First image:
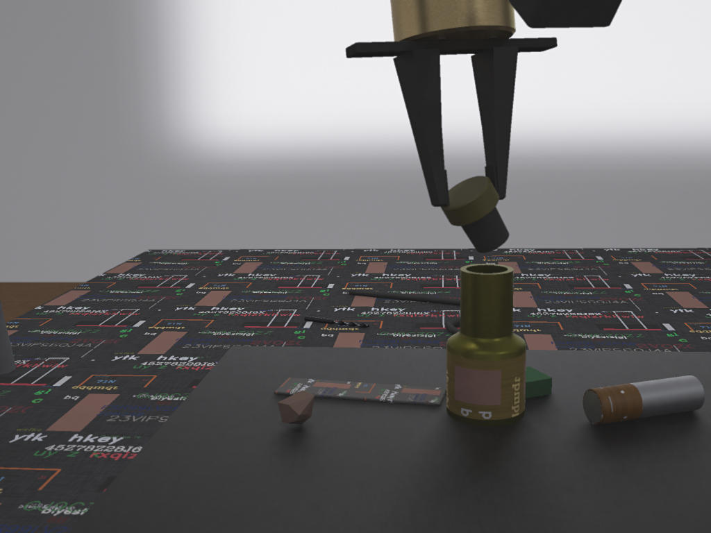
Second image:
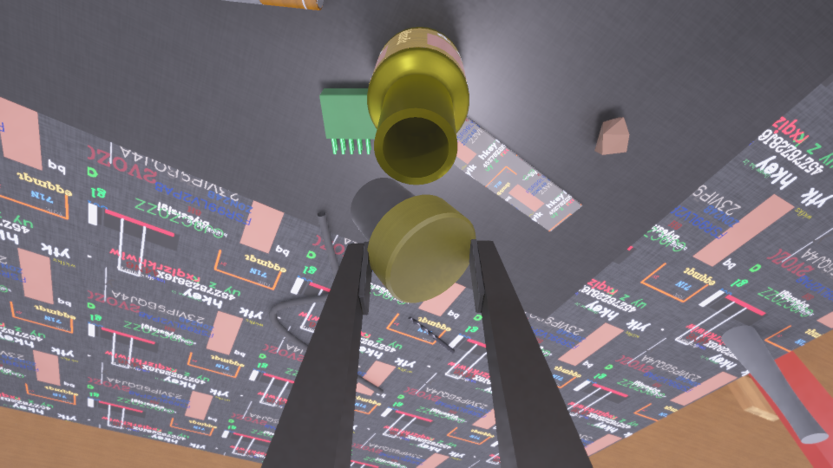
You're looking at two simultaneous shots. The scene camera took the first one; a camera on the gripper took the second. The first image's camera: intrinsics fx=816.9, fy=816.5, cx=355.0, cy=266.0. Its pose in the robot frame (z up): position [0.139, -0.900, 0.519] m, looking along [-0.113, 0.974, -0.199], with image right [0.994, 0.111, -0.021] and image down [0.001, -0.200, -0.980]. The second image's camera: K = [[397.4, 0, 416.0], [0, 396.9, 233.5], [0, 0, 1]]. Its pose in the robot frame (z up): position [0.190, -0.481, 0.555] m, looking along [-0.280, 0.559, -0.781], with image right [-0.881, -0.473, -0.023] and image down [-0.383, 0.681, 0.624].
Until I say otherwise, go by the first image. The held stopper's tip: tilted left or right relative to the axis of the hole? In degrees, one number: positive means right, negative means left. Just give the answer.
27

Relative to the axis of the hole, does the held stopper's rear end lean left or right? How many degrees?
27 deg left

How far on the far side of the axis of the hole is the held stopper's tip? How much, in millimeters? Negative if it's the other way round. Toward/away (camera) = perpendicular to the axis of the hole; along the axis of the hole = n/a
21.3

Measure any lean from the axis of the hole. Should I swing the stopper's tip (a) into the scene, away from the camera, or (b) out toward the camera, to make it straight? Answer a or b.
b

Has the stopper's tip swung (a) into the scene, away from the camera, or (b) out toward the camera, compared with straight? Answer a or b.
a

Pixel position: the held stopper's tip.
[492, 241]

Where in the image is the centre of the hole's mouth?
[486, 269]

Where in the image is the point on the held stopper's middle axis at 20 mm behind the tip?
[477, 215]

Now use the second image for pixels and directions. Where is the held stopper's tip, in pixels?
[378, 205]

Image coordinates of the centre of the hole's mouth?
[415, 149]

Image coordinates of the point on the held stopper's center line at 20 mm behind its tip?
[405, 232]

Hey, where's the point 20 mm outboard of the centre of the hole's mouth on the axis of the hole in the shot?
[414, 176]

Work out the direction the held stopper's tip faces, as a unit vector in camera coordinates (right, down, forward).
[-0.52, -0.51, 0.68]

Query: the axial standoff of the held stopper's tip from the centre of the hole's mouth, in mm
12.9

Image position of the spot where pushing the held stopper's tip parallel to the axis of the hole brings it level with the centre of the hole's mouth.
[381, 186]

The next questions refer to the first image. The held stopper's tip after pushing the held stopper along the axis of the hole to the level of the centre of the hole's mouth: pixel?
[492, 262]

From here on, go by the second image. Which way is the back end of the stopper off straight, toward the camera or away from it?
Toward the camera, by 7°.

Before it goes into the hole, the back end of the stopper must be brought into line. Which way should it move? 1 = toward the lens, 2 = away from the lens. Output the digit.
2
